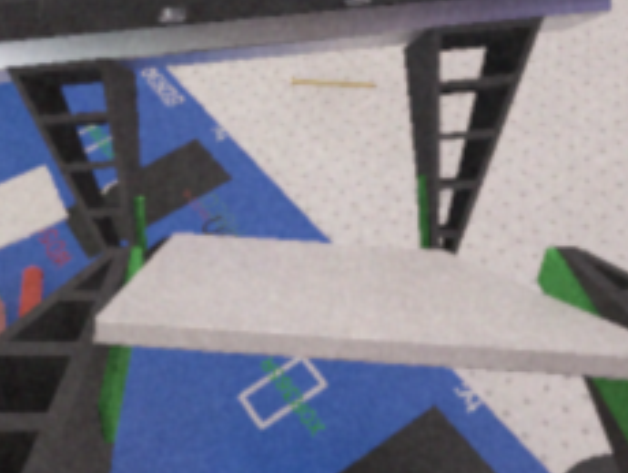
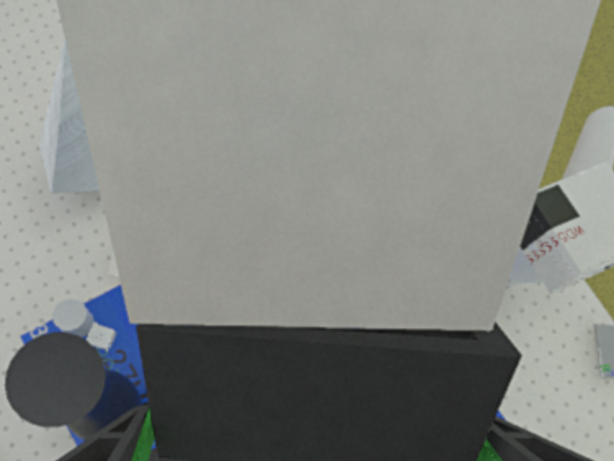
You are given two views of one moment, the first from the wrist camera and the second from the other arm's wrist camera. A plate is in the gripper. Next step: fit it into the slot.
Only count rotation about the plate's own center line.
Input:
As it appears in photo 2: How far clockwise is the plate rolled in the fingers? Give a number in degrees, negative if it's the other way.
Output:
+4

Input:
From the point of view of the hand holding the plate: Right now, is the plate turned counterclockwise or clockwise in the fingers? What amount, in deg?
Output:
4° clockwise

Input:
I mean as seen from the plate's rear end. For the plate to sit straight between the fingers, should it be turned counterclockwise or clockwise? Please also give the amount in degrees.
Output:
4° counterclockwise

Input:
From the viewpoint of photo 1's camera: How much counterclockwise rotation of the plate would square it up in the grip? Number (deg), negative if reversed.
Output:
+4
